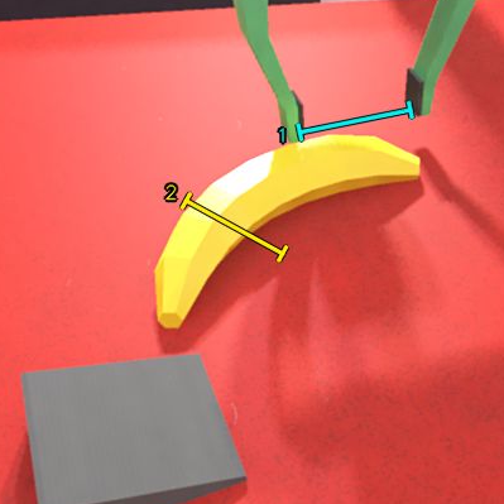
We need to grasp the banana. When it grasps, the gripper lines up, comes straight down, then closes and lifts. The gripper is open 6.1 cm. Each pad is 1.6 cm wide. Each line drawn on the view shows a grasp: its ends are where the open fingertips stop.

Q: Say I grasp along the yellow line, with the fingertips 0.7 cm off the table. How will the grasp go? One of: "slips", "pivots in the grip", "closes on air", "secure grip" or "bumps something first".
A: secure grip
